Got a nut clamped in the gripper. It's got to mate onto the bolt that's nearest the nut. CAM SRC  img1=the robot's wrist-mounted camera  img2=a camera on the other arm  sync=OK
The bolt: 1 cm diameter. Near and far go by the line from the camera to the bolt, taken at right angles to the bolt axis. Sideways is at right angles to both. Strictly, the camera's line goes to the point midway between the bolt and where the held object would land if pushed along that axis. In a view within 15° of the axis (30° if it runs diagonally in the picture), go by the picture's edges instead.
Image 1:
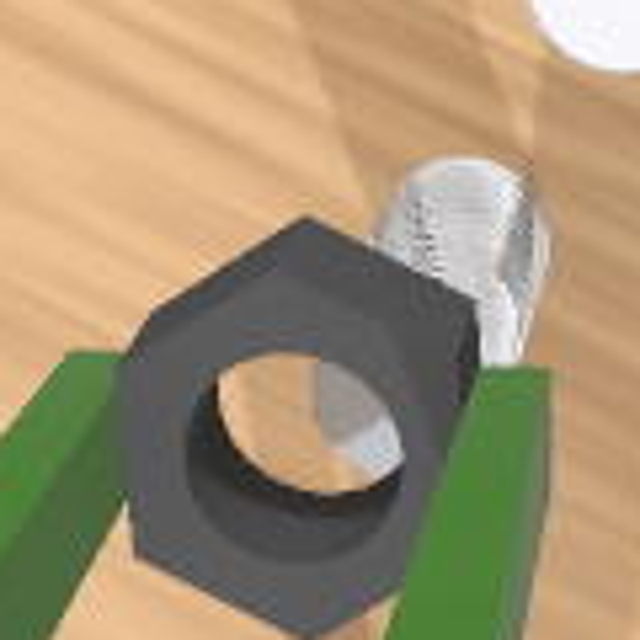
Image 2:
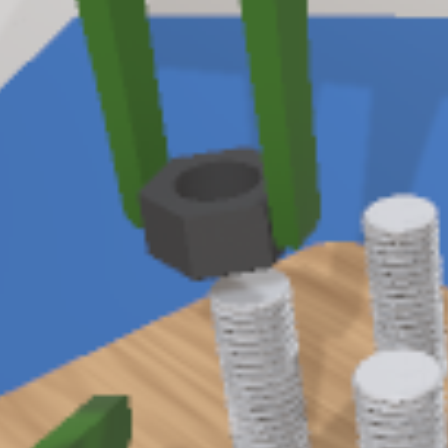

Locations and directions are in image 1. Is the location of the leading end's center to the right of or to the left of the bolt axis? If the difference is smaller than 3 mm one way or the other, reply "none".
Left
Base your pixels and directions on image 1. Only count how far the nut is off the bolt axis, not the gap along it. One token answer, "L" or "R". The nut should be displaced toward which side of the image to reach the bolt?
R
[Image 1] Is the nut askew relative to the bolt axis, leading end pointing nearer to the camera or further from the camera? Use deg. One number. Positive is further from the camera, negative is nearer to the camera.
0
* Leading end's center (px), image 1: [322, 393]
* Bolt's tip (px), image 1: [404, 395]
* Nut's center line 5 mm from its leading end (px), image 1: [305, 431]
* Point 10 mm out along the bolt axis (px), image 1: [374, 472]
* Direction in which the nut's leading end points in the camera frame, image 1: [0.12, -0.21, 0.97]
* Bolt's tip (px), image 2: [249, 286]
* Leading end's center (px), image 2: [225, 243]
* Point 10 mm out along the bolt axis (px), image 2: [239, 213]
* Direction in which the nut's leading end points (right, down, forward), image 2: [0.05, 0.88, 0.47]
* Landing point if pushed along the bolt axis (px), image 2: [230, 275]
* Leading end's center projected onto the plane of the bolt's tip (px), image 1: [337, 361]
